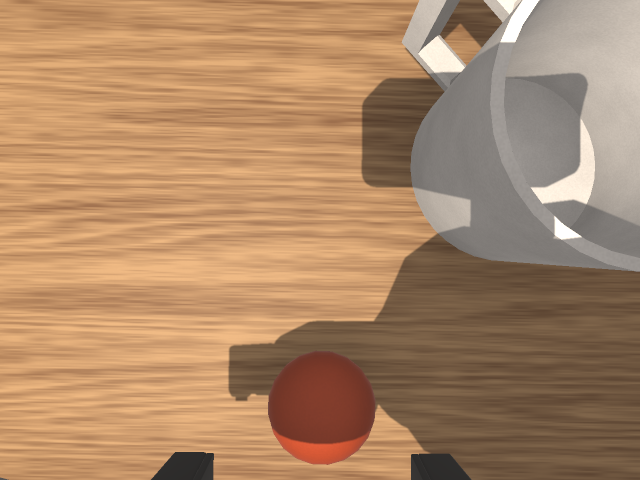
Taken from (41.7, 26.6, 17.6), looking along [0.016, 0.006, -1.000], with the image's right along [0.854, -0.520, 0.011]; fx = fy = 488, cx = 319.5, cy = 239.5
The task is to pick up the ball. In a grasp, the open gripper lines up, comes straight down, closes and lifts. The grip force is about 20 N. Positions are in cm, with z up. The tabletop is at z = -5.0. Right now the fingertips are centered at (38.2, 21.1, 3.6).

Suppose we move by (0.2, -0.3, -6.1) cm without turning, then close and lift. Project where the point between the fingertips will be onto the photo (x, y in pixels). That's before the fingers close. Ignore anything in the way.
(320, 410)

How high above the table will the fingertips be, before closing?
2.5 cm

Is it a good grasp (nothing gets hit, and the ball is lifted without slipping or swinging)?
Yes
